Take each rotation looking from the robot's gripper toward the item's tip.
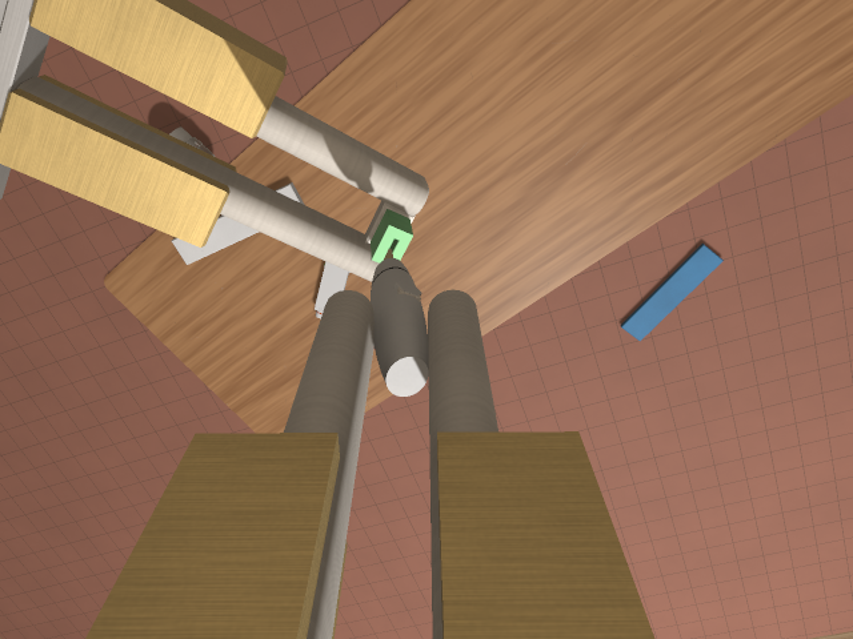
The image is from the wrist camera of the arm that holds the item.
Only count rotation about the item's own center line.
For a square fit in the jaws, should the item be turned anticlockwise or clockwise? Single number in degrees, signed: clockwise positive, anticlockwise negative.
-25.6
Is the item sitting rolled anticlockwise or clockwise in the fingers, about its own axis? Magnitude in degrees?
25.6 degrees clockwise
